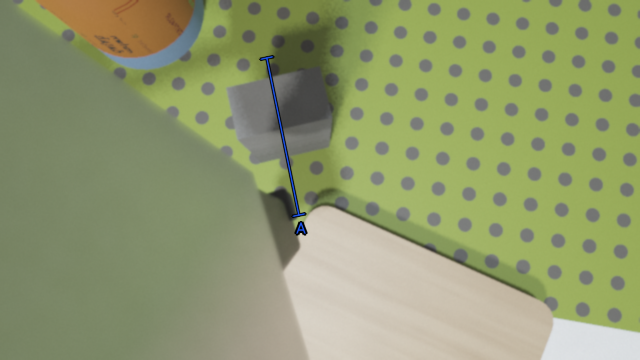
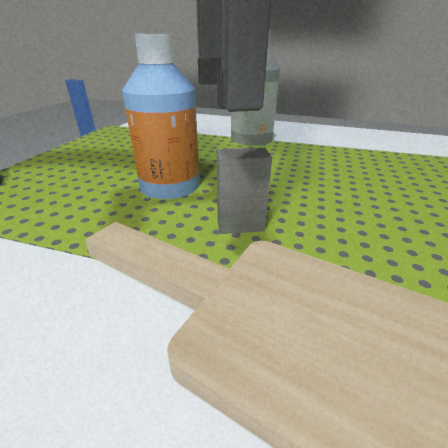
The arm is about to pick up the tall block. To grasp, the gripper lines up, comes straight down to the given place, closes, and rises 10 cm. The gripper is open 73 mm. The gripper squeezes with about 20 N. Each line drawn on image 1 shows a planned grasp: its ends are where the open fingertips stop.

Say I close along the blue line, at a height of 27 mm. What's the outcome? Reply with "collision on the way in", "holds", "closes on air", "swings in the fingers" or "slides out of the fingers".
holds

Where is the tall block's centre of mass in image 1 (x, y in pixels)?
[285, 122]
